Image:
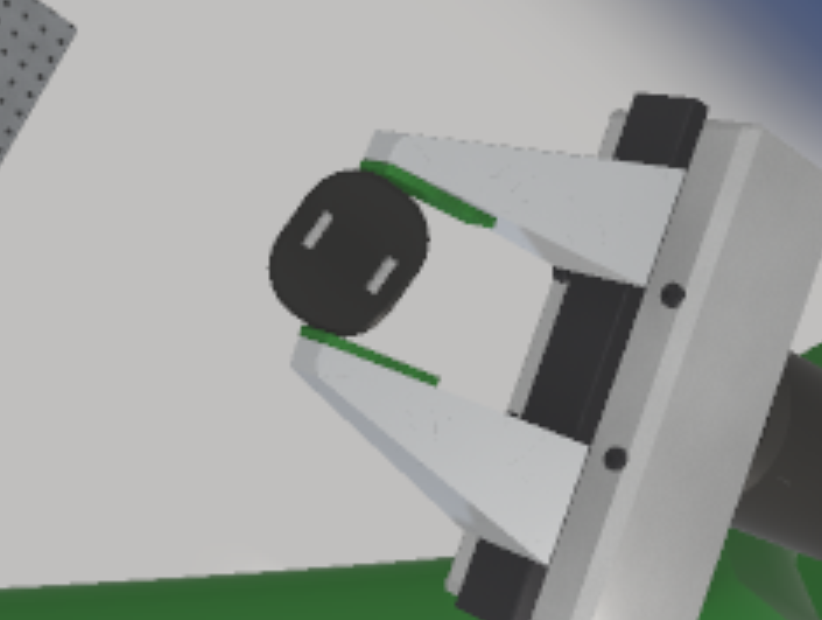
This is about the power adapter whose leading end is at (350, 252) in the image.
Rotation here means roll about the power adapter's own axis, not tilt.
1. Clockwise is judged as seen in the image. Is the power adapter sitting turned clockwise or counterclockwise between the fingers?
Clockwise
